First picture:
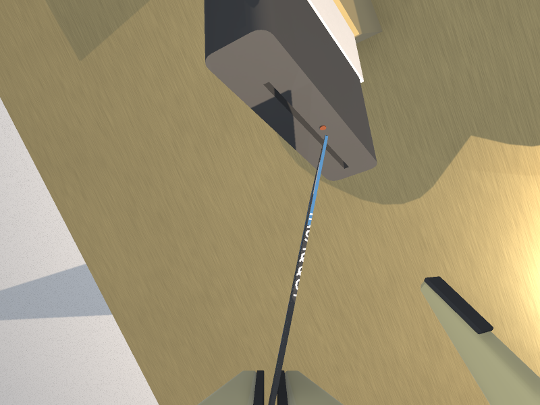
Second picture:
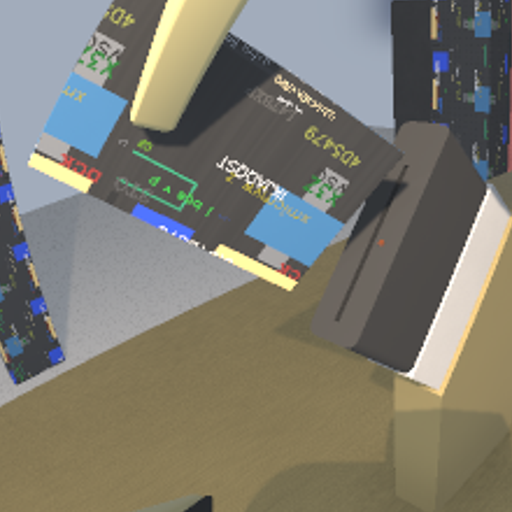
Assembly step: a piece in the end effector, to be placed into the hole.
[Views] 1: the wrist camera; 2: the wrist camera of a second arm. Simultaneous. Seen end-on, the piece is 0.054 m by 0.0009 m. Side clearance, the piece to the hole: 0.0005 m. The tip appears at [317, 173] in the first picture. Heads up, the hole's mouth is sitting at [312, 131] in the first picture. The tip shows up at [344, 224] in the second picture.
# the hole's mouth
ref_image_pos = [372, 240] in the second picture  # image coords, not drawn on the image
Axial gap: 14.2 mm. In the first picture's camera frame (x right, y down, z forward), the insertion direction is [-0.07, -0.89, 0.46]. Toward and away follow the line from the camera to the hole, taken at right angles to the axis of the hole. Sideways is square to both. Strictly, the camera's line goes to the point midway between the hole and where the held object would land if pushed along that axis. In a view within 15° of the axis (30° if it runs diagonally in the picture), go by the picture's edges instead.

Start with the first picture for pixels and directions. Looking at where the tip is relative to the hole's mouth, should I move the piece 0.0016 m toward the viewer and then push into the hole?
Not yet. Swing the piece's rear end 18 deg to the right and 8 deg toward the viewer, pivoting on its tip. Twist it 31 deg anticlockwise, as seen from its rear end. Then make that move, and push it straight in.

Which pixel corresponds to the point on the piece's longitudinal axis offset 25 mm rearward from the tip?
[301, 252]

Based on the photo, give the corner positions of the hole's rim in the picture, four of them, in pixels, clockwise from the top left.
[264, 85], [270, 82], [348, 166], [343, 168]

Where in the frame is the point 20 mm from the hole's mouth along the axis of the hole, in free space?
[319, 187]

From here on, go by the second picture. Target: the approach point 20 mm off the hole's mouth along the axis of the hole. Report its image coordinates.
[337, 212]

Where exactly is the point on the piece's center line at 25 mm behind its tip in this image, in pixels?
[274, 183]

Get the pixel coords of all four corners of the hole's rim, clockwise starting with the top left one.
[403, 166], [408, 167], [339, 320], [334, 318]

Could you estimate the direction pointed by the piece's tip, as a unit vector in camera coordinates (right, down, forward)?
[0.72, 0.35, 0.59]

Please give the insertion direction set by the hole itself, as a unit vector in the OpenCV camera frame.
[0.49, 0.27, 0.83]

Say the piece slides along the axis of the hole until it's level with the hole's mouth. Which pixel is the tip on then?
[368, 244]

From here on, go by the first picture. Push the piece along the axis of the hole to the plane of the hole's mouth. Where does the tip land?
[312, 134]

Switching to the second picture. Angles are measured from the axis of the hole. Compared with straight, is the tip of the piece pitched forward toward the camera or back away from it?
The tip is pitched forward toward the camera.

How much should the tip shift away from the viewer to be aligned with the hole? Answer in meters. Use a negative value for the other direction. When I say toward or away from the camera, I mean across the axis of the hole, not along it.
-0.0003

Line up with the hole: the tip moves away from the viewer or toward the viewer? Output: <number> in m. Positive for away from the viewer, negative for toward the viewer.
-0.0003

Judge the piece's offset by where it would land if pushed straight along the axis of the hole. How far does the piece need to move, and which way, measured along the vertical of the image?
1.5 mm toward the top
